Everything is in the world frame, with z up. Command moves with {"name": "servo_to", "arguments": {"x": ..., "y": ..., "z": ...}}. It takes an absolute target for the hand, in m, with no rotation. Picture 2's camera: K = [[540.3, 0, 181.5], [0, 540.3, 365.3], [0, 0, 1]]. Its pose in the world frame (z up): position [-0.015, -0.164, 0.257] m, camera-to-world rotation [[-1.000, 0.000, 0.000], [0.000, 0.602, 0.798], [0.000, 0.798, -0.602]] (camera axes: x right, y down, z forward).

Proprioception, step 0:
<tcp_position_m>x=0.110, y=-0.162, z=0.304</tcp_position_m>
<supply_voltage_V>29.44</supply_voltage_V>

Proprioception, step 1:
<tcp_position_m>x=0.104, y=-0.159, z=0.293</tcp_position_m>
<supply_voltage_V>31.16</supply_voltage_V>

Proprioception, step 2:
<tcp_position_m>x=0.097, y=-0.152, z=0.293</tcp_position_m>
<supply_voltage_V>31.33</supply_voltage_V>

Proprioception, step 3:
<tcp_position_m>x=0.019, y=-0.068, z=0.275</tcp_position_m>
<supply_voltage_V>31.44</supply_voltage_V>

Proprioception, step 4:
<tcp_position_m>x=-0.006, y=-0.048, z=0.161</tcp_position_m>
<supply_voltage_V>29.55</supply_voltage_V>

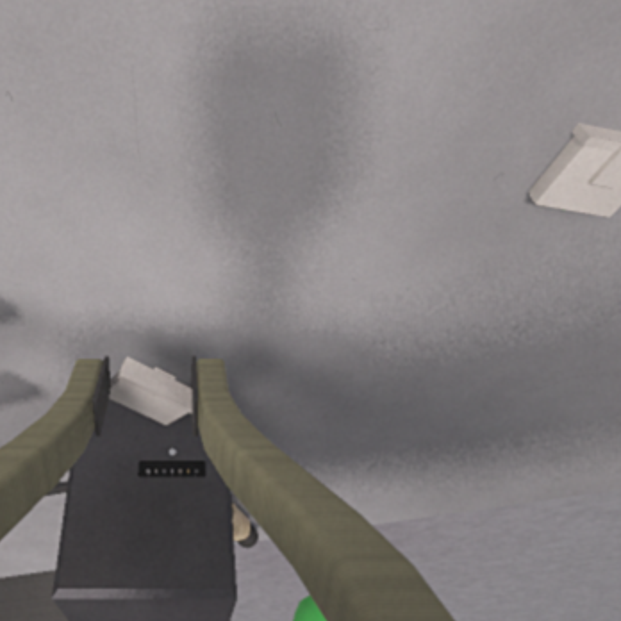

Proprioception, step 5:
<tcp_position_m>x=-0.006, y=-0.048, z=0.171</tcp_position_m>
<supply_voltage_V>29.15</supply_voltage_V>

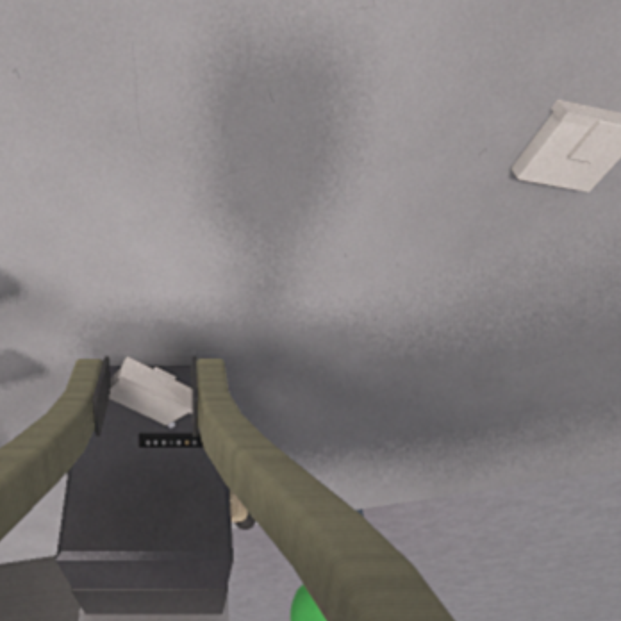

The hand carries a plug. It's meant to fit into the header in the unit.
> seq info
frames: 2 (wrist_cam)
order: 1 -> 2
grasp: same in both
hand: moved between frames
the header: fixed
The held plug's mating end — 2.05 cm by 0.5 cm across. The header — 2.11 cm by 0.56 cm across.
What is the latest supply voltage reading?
29.15 V
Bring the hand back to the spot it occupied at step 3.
{"name": "servo_to", "arguments": {"x": 0.019, "y": -0.068, "z": 0.275}}
